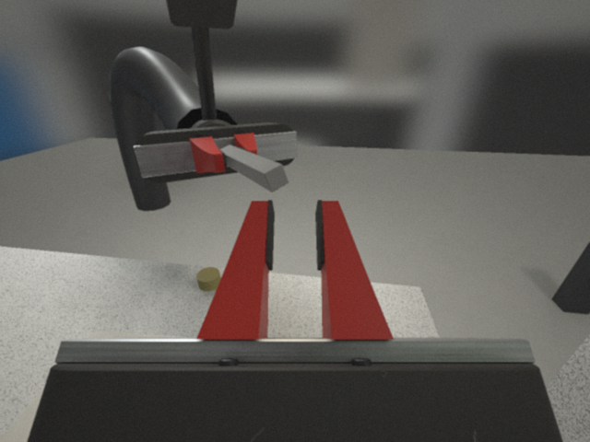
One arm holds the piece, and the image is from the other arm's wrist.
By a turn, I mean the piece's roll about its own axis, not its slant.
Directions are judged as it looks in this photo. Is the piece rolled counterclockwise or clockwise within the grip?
counterclockwise
